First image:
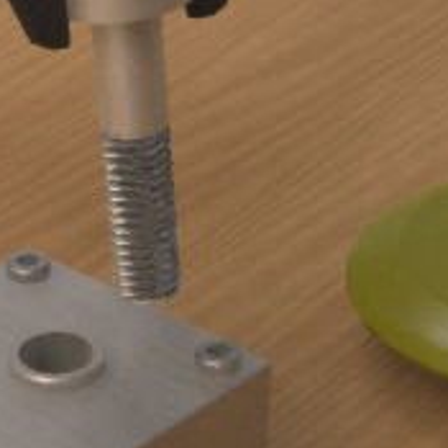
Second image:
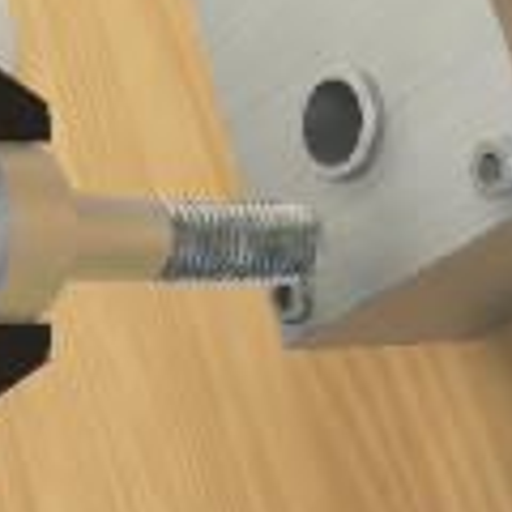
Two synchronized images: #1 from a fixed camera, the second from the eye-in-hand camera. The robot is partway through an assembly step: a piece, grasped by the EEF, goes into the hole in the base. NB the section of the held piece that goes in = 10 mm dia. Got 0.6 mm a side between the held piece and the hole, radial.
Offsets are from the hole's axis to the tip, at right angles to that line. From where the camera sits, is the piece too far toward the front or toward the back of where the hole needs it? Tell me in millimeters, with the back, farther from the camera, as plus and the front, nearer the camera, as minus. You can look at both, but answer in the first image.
+7 mm

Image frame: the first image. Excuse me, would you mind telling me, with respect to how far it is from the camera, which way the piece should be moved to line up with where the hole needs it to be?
Nearer the camera

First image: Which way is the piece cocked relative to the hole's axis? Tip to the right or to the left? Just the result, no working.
Right

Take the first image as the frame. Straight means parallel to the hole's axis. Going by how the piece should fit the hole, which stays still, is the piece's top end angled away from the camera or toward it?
The top end is angled 7 degrees away from the camera.

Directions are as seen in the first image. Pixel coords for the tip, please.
(148, 292)

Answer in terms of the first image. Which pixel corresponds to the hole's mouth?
(56, 352)

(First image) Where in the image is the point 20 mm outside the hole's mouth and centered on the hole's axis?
(54, 231)

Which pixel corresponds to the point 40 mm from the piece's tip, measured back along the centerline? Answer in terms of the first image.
(126, 20)

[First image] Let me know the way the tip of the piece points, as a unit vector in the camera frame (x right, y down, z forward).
[0.13, 0.82, 0.56]

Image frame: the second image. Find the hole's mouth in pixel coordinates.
(331, 123)

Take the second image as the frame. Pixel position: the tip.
(296, 244)

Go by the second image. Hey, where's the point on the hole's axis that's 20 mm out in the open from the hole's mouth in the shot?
(200, 117)

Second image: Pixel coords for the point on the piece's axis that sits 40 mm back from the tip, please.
(39, 234)

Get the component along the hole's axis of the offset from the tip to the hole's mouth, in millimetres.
6 mm

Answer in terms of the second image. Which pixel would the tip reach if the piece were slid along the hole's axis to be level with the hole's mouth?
(334, 244)

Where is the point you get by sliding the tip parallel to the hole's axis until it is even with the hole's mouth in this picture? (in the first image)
(147, 327)

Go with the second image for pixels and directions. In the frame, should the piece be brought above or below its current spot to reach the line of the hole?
Above
